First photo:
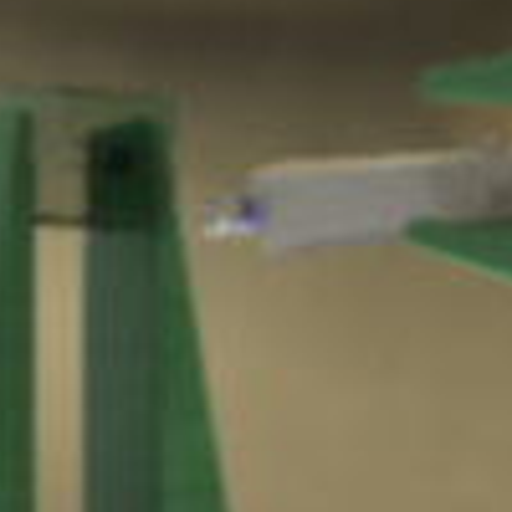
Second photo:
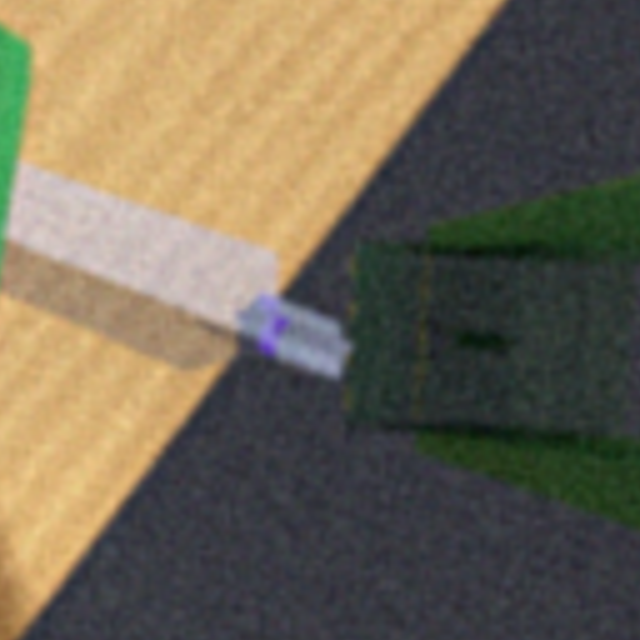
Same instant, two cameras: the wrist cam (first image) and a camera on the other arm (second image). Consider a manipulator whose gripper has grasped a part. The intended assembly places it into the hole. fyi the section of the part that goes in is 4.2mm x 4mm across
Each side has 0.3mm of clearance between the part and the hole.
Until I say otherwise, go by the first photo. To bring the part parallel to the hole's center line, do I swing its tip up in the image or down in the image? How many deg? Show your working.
Tip at [204, 215]
30 mm back along its center line: [431, 193]
If it were straight, that would be at [379, 242]
The difference has a component of 55.0 px up in the image
At about 10.61 px/mm, that's 55.0 / 10.61 = 5.2 mm
Its tail end leans asin(5.2 / 30) = 10° that way, so its tip points down in the image
=> up, 10°

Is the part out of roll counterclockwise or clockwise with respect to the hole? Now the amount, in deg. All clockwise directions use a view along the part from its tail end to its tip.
Can't tell exactly from this view: somewhere between 7° counterclockwise and 35° counterclockwise. A closer look or another angle would help.

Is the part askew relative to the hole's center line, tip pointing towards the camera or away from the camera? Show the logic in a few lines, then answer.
If it were straight, the part would be seen about 33° from end-on
It's seen about 47° from end-on
Its tail end leans 47 - 33 = 14° away from the camera, so its tip points towards the camera
=> towards

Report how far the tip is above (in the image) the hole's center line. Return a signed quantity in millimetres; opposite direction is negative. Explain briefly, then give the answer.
Tip at [204, 215], hole at [120, 161]
Gap along the axis ≈ 21.4 mm
Pushed straight in, it lands at [107, 201]
Its miss has a component of 41.4 px down in the image
Scale that way ≈ 8.28 px/mm
Offset = 41.4 / 8.28 = 5.0 mm
=> -5.0
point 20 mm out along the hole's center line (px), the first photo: [211, 170]
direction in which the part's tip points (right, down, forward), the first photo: [-0.73, 0.08, 0.68]
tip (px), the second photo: [332, 353]
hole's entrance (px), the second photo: [427, 338]
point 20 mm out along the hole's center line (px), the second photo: [290, 331]
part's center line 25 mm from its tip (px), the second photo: [66, 250]
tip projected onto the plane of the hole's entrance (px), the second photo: [476, 358]

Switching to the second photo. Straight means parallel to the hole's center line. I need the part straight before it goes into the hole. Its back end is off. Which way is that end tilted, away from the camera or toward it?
Away from the camera.

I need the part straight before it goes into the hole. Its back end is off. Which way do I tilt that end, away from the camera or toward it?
Toward the camera.
